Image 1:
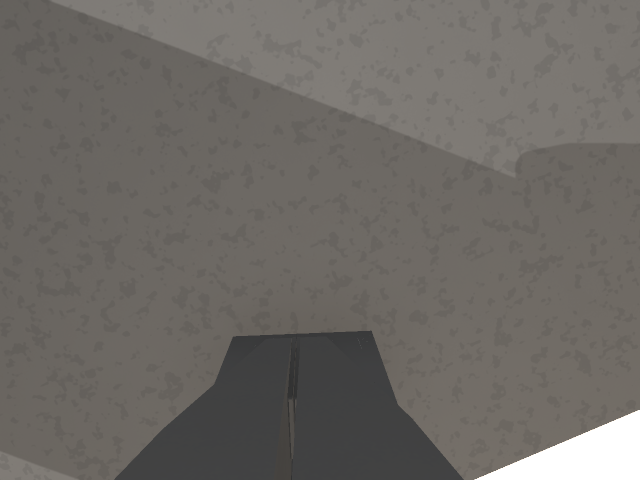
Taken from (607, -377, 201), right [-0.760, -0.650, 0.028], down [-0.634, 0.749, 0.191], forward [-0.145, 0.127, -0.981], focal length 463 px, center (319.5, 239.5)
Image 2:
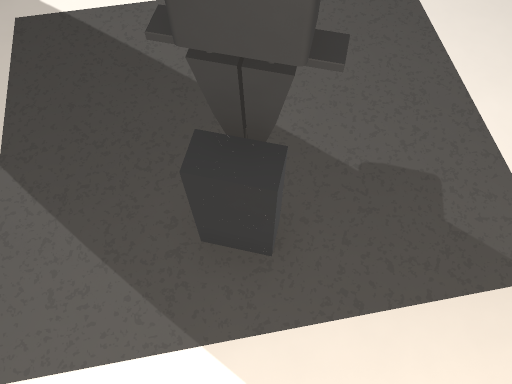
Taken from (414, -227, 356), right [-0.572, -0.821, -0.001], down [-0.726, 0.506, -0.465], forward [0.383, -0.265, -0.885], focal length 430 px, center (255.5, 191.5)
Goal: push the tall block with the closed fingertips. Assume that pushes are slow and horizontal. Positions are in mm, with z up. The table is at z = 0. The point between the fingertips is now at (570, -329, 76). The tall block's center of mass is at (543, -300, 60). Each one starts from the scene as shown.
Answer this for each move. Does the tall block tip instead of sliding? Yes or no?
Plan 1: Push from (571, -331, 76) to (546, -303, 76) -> Yes
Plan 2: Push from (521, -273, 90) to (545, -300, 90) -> Yes
